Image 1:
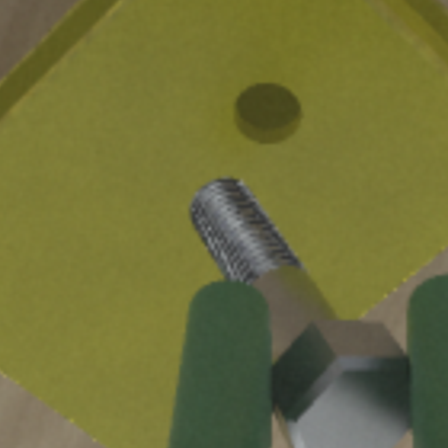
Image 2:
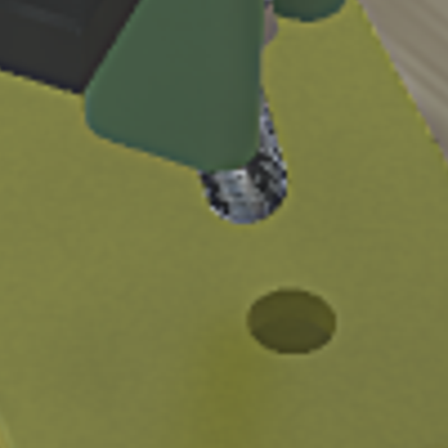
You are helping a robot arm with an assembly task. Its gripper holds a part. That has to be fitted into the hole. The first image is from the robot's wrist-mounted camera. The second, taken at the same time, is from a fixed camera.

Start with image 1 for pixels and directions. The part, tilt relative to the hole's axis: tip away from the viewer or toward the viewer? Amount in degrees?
3.1° away
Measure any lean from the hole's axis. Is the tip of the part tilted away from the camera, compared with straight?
Yes
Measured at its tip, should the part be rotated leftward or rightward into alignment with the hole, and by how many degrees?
Rightward, 21.0°
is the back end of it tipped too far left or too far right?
right
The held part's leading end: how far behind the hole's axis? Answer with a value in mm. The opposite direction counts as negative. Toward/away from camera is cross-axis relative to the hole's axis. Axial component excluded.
5.8
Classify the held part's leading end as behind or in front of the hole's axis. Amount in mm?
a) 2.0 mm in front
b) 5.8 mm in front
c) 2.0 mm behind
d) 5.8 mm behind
d
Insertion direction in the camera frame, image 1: [-0.02, -0.47, 0.88]
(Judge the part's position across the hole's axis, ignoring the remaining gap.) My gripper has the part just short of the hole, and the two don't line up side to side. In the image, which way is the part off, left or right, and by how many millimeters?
Left, 3.3 mm
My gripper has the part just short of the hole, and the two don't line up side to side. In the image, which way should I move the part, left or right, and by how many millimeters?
Right, 3.3 mm
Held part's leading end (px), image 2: [246, 186]
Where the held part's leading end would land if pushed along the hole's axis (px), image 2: [244, 259]
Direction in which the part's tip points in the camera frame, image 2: [0.20, 0.47, 0.86]
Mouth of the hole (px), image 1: [267, 113]
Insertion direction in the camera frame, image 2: [0.04, 0.74, 0.67]
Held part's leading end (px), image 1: [220, 205]
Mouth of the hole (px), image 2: [291, 321]
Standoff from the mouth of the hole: 7.4 mm
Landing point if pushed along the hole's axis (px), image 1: [225, 165]
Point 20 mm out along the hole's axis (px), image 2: [299, 119]
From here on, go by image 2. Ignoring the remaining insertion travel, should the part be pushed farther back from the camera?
No.
